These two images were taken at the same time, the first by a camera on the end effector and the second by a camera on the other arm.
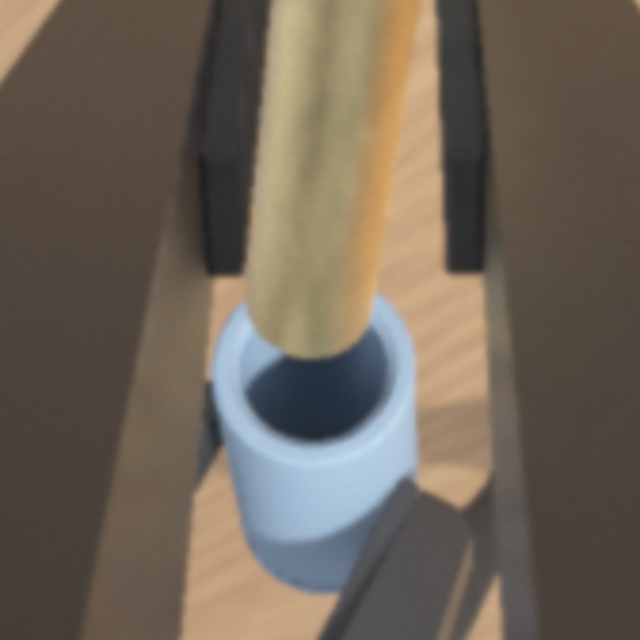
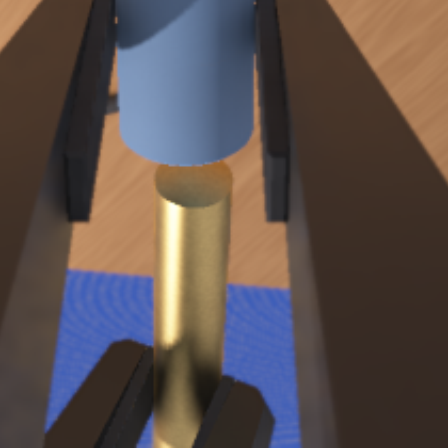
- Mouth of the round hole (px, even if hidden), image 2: [186, 128]
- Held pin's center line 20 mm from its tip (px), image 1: [325, 166]
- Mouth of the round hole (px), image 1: [313, 364]
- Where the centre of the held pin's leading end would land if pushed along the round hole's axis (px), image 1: [313, 344]
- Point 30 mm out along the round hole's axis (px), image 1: [297, 215]
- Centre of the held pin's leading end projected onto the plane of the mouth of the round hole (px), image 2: [193, 122]

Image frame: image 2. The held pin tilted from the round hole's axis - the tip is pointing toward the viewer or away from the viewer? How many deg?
10° toward
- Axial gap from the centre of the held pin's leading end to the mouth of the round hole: 9.6 mm
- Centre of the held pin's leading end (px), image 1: [308, 300]
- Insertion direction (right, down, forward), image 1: [0.03, 0.61, 0.79]

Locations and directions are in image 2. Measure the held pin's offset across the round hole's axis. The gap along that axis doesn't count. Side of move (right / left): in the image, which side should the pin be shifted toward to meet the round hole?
Left

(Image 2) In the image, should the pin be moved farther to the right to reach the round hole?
No
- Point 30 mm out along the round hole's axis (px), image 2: [188, 299]
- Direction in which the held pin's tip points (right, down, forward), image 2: [0.03, -0.83, -0.56]

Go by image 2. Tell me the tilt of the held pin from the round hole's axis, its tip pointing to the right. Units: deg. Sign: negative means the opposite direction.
1
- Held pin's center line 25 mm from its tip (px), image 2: [190, 294]
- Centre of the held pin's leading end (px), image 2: [193, 178]

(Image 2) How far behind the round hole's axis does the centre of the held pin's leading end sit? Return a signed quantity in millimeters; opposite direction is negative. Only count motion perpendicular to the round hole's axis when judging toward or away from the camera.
1.7

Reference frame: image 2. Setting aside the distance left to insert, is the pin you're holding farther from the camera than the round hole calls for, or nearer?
Farther

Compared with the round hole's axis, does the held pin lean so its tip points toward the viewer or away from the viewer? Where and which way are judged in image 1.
Toward

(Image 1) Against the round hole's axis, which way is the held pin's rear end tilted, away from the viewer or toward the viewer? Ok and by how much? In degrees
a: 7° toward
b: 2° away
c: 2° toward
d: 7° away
d

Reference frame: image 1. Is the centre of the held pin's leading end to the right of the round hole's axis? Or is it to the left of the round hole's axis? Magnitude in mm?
0.2 mm right

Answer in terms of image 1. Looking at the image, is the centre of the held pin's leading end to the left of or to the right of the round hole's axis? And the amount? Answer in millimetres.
0.2 mm right

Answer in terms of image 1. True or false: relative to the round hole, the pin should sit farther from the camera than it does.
False

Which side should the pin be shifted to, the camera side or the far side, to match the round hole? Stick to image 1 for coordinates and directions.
The camera side, 1.9 mm.
